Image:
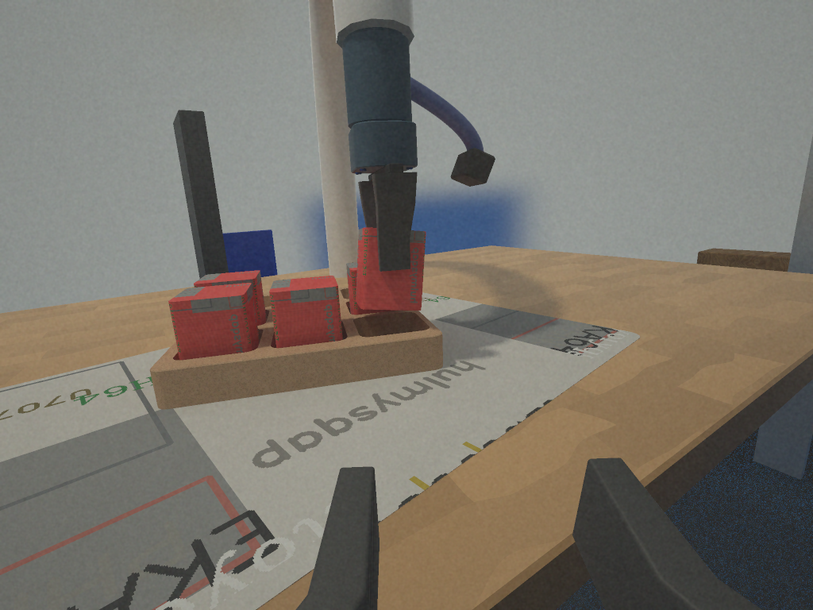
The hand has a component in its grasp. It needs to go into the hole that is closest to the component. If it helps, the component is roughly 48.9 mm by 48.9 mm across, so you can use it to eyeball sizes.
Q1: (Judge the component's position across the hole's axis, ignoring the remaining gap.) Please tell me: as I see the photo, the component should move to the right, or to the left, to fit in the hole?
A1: To the right
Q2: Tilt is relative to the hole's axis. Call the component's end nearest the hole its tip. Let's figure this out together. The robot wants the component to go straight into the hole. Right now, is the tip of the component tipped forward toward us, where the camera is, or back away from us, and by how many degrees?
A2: Forward toward us, 7 degrees.
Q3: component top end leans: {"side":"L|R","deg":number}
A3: {"side":"R","deg":6}
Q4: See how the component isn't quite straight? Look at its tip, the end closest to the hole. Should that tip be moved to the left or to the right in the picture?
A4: Right
